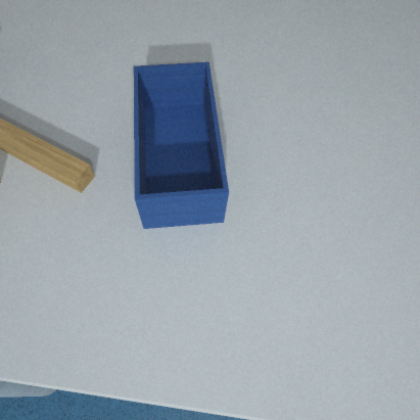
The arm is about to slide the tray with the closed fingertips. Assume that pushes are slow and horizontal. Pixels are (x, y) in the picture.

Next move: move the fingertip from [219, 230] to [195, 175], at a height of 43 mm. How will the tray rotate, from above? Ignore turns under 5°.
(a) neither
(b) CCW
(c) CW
a
